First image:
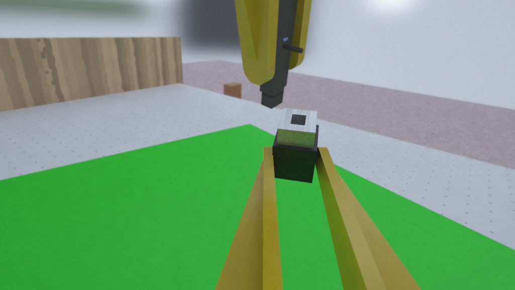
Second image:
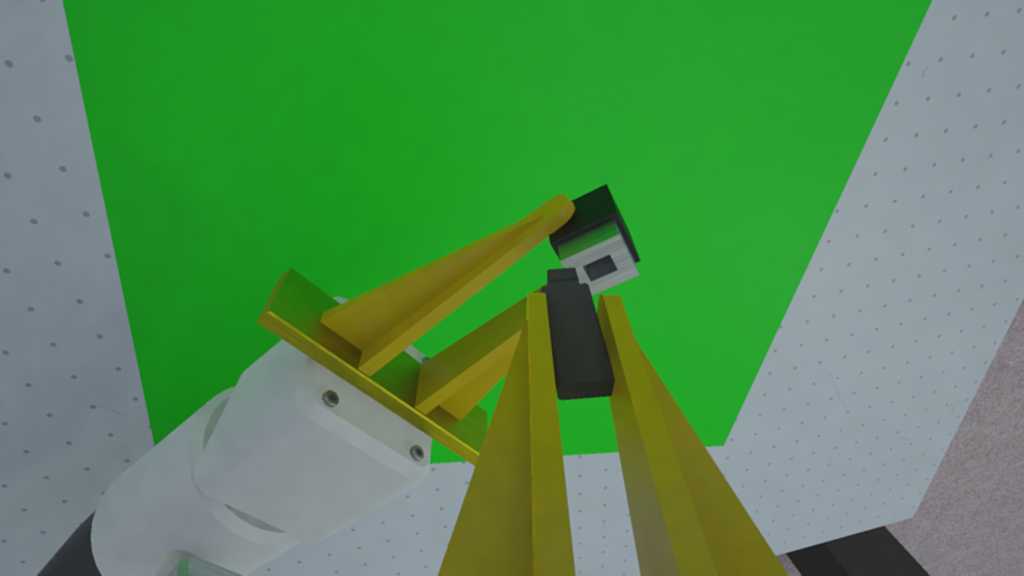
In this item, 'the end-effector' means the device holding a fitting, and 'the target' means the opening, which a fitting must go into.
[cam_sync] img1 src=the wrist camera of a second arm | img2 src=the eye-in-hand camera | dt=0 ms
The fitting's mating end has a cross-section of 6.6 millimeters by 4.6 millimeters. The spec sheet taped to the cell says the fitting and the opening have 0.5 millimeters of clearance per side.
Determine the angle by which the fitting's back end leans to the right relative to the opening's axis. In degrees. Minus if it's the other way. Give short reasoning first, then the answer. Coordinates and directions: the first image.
Tip at (271, 103)
30 mm back along its center line: (281, 10)
If it were straight, that would be at (274, 10)
The difference has a component of 6.9 px to the right
At about 3.48 px/mm, that's 6.9 / 3.48 = 2.0 mm
Its back end leans asin(2.0 / 30) = 4° that way, so its tip points to the left
So: 4
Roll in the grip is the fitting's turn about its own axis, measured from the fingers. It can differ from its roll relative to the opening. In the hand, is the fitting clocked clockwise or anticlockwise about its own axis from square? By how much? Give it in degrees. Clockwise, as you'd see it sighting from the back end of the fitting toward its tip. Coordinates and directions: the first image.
Anticlockwise, 4°
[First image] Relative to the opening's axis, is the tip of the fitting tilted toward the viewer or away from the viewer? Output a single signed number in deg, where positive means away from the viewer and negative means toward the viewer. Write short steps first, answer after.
Tip at (271, 103)
30 mm back along its center line: (281, 10)
If it were straight, that would be at (274, 10)
The difference has a component of 0.3 px away from the viewer
At about 0.75 px/mm, that's 0.3 / 0.75 = 0.4 mm
Its back end leans asin(0.4 / 30) = 1° that way, so its tip points toward the viewer
So: -1
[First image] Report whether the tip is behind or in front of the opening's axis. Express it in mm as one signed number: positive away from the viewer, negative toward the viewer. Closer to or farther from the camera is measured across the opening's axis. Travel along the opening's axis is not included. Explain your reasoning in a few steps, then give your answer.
The first image: tip at (271, 103), opening at (298, 119)
The second image: tip at (561, 275), opening at (600, 268)
Let g be the gap along the axis, d the offset away from the first image's camera, and s the offset to the right in the first image
s ≈ -10.2 mm
In the first image it looks 4.7 mm out along the axis: 0.86 g + 0.52 d + 0.03 s = 4.7
In the second image it looks -9.2 mm across the axis (right is positive): 0.96 d + 0.28 s = -9.2
Solving: g = 9.8 mm, d = -6.6 mm
So: -6.6
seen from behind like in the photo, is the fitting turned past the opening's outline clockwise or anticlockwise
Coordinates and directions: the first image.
clockwise
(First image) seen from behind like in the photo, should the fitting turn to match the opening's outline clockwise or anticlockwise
anticlockwise
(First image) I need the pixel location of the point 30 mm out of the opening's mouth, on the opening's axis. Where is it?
(306, 40)
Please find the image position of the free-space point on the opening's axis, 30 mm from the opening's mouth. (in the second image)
(622, 349)
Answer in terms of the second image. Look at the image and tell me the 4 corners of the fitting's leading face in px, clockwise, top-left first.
(546, 269), (575, 266), (574, 282), (547, 284)
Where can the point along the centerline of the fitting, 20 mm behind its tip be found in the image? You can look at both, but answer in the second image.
(574, 335)
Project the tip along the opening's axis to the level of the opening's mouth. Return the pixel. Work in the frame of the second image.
(557, 252)
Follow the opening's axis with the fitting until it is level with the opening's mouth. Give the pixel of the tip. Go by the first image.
(271, 127)
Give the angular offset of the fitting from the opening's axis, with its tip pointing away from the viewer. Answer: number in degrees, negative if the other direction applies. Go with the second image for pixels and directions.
-3
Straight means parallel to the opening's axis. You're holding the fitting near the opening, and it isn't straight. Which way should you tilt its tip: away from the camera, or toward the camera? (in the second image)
away
